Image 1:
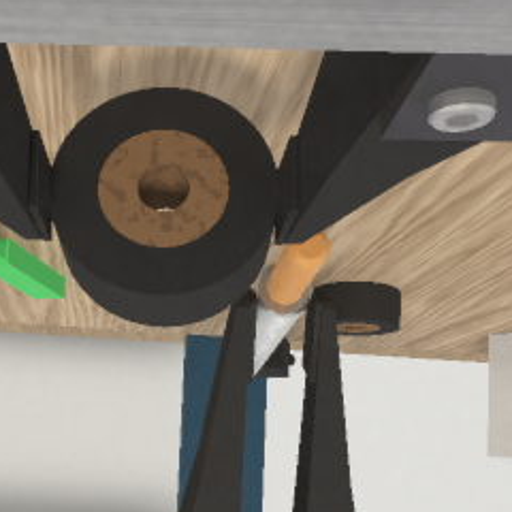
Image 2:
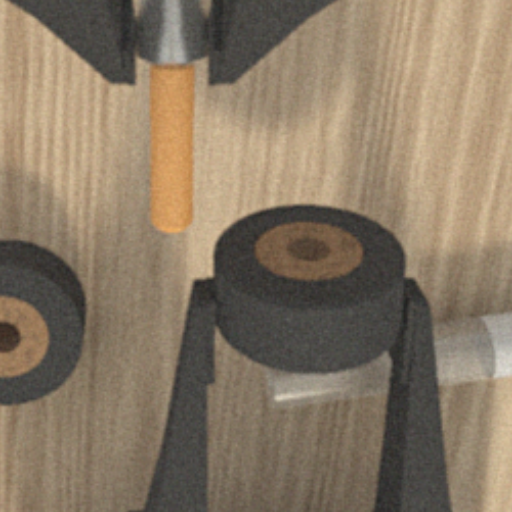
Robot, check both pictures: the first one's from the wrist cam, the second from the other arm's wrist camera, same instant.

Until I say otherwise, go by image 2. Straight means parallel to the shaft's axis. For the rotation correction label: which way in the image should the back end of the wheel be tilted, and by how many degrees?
Left, 2°
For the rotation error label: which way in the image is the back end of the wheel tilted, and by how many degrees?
Right, 2°
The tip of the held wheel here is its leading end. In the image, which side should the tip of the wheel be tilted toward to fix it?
Right
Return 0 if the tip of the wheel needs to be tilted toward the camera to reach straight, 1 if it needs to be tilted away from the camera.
1
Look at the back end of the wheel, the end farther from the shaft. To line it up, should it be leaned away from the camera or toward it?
Toward it
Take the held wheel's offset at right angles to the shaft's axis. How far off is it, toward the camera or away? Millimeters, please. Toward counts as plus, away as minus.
-3 mm
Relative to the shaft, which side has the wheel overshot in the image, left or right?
Right
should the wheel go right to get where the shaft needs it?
no
